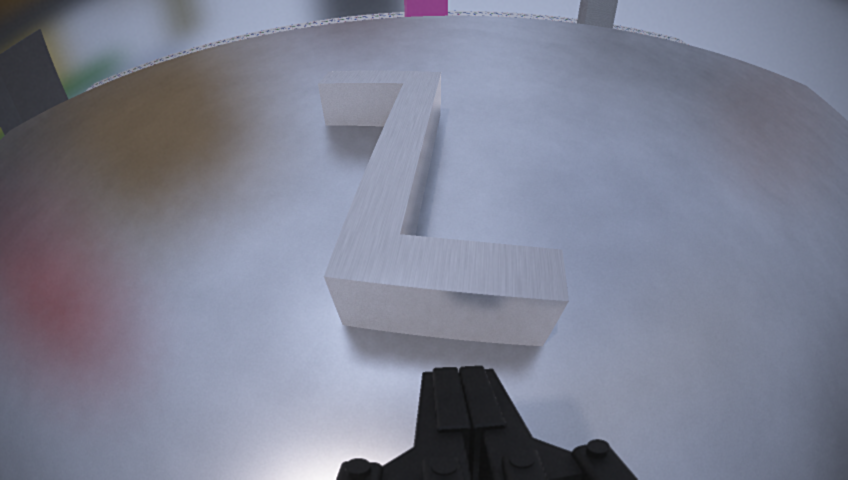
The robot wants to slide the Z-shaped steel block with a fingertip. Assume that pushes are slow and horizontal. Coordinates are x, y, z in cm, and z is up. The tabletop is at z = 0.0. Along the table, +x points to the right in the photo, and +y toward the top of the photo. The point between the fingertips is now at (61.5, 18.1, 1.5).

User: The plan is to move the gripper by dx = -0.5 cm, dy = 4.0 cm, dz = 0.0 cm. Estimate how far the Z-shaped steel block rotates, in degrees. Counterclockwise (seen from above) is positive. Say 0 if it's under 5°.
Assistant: 0

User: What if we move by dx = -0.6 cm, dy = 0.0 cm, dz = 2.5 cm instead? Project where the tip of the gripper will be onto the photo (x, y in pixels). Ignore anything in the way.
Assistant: (440, 367)

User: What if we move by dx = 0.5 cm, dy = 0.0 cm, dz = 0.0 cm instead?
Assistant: (473, 396)
